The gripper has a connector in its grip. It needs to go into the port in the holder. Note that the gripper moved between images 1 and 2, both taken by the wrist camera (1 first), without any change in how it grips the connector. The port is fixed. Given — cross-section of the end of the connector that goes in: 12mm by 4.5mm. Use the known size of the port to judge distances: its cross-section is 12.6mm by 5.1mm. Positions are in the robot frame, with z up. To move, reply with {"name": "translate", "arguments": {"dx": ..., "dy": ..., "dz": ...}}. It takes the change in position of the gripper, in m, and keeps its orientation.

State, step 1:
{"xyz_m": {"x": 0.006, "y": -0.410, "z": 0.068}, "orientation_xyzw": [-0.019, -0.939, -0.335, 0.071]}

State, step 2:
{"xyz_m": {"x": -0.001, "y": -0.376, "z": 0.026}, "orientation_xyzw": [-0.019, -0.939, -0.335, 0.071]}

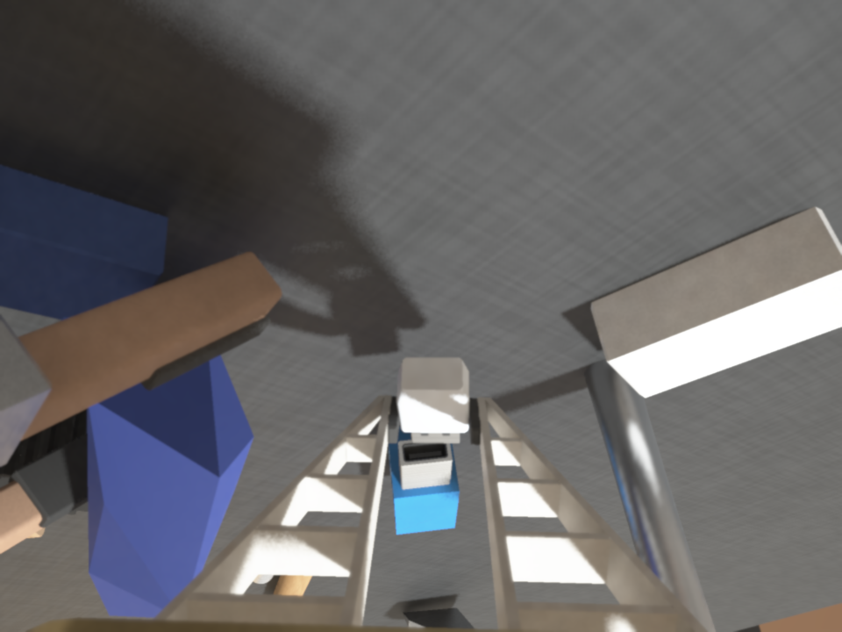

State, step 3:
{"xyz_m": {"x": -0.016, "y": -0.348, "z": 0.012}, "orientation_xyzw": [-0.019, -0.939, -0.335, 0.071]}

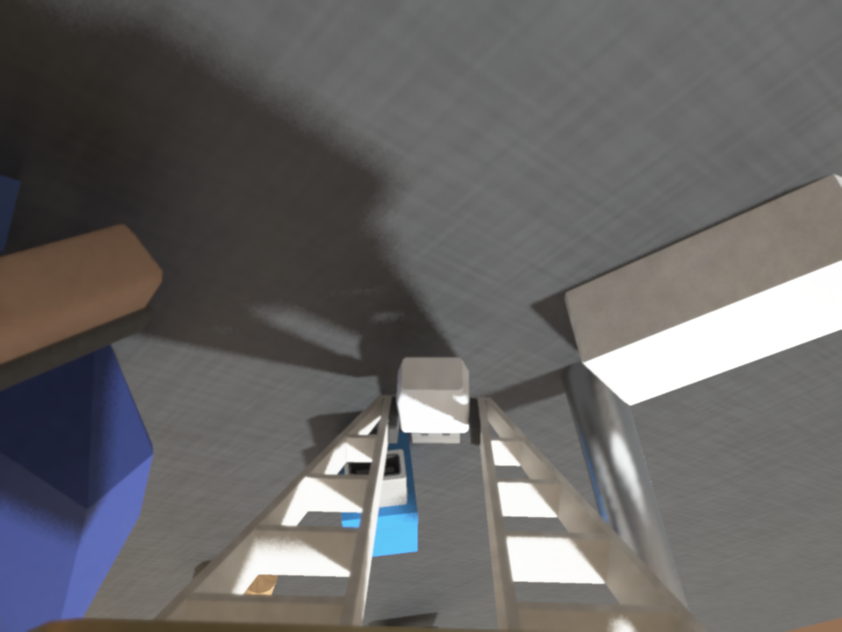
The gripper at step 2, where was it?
{"x": -0.001, "y": -0.376, "z": 0.026}

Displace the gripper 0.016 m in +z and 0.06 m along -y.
{"name": "translate", "arguments": {"dx": 0.000, "dy": -0.060, "dz": 0.016}}
